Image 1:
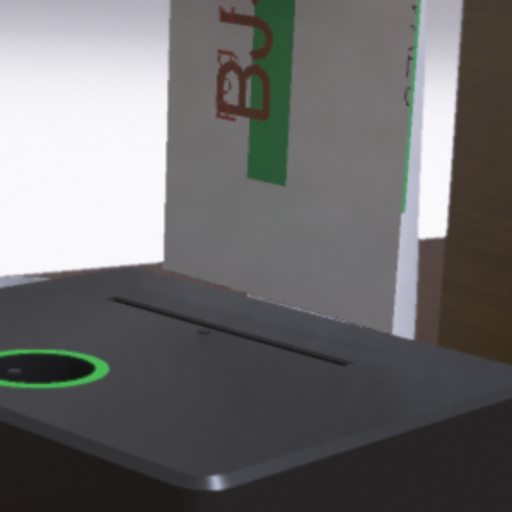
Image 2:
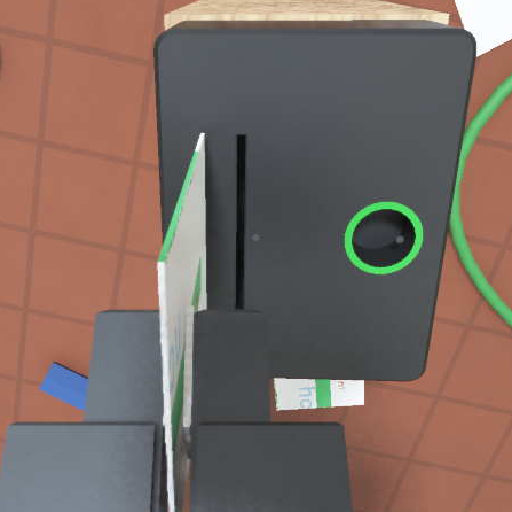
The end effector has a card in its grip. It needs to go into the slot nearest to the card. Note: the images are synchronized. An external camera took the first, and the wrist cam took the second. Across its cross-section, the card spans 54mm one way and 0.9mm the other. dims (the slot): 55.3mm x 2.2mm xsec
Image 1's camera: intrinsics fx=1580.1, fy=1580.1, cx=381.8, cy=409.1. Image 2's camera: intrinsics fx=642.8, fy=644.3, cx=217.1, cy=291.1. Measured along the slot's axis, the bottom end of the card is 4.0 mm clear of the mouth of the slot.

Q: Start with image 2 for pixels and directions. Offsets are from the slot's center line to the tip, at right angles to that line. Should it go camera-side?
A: No.

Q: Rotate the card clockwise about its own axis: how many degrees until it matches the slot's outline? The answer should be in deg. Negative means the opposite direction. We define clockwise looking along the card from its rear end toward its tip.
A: 0.0

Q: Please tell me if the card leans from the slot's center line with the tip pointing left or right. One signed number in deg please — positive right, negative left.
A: -0.4

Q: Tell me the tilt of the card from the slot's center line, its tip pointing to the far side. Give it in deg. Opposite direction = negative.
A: +1.2

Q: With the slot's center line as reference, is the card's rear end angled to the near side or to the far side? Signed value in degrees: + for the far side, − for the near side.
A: -1.2
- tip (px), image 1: [272, 300]
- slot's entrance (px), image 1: [223, 329]
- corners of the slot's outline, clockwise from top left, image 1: [108, 299], [118, 297], [351, 362], [341, 364]
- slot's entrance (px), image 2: [240, 236]
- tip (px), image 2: [204, 234]
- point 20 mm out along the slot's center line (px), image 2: [238, 265]
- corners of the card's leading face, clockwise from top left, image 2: [201, 138], [204, 138], [206, 318], [203, 318]
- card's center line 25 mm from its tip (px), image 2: [197, 270]
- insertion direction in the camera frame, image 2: [0.05, -0.44, 0.90]
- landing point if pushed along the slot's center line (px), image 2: [205, 229]
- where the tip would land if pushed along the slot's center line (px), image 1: [271, 323]
